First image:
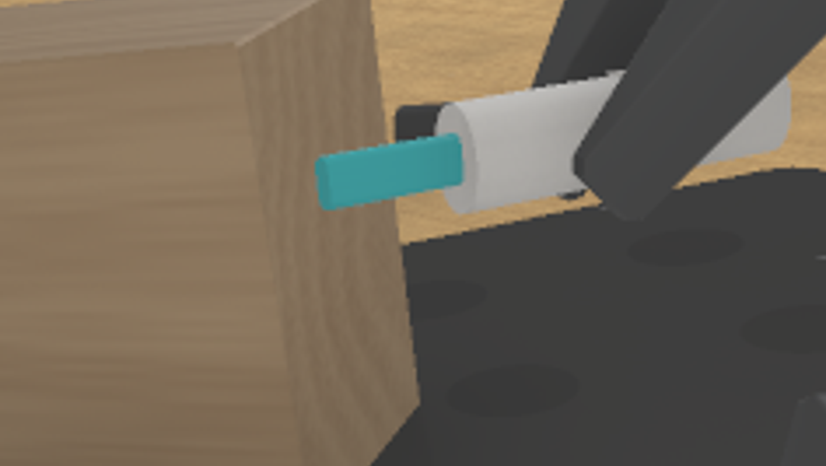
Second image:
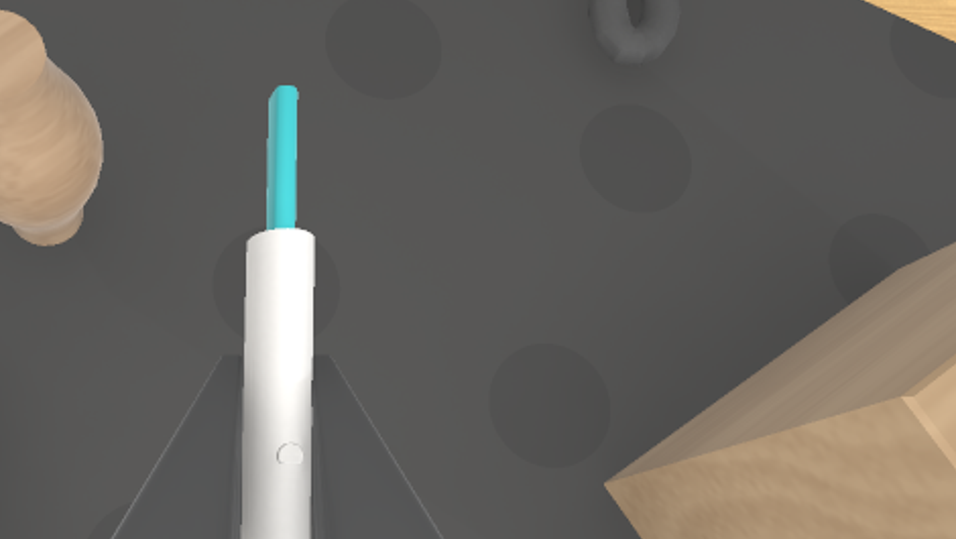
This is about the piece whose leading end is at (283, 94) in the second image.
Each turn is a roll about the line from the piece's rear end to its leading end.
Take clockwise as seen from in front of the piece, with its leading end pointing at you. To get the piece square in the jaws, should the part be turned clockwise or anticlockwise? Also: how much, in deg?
14° clockwise
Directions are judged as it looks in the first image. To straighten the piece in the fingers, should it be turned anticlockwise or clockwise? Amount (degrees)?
14° clockwise
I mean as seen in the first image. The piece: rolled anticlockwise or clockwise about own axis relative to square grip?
anticlockwise
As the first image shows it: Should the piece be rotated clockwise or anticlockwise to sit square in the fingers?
clockwise
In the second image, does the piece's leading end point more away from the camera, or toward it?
away
